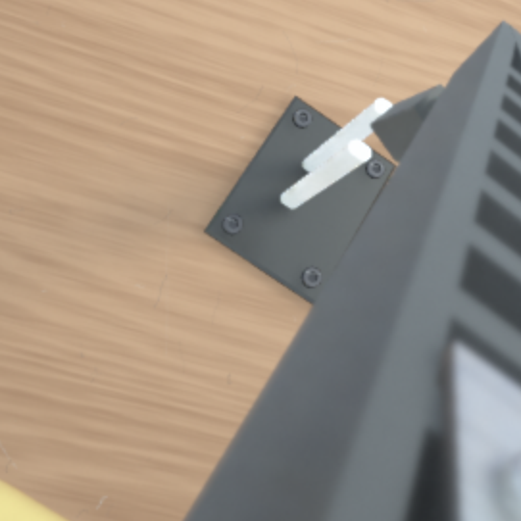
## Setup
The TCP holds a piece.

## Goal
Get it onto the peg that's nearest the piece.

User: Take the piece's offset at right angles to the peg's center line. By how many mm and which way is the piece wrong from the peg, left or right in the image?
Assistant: 0.7 mm right
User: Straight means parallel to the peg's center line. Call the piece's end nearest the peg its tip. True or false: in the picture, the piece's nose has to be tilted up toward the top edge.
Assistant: False
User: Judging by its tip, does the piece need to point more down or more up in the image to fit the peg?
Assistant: down
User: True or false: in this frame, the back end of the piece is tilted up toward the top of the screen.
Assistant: False
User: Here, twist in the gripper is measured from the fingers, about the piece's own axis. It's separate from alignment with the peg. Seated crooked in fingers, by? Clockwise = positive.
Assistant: +18°
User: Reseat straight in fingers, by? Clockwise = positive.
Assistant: -18°
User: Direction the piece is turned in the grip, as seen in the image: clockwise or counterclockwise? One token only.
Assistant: clockwise
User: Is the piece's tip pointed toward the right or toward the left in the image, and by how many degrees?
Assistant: Toward the left, 5°
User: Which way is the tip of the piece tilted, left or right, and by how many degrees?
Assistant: Left, 5 degrees
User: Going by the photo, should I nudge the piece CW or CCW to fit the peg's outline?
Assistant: Nudge it 18° CCW.
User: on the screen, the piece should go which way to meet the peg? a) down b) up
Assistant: b
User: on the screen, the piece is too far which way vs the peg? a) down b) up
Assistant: a
